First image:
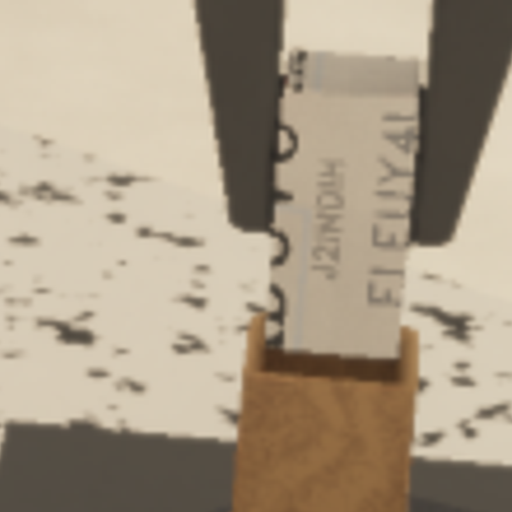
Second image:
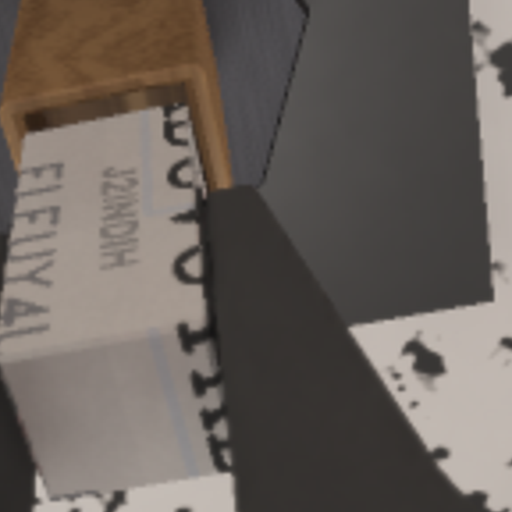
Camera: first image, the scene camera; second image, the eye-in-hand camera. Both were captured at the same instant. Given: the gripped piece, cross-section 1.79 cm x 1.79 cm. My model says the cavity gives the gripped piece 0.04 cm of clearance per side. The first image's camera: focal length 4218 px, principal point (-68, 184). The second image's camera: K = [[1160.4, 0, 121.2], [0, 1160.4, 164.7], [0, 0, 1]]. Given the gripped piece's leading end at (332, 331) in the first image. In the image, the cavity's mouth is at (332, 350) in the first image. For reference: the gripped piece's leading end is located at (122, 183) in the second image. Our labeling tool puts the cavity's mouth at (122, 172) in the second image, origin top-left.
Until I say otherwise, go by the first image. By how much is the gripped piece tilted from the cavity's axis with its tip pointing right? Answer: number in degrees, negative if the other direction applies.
0
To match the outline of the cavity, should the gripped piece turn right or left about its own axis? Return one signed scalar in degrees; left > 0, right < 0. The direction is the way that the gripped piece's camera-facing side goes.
0
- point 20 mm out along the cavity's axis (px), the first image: (344, 212)
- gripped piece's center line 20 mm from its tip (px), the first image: (343, 193)
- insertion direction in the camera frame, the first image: [-0.05, 0.94, 0.34]
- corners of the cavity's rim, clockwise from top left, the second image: (21, 119), (185, 86), (216, 222), (64, 251)
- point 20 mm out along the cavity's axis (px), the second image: (120, 278)
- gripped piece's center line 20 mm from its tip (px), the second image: (123, 293)
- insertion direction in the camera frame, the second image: [0.01, -0.53, 0.85]
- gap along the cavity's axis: 0.003 m
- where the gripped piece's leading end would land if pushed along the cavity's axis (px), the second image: (122, 170)
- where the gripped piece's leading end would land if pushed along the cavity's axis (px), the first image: (331, 350)
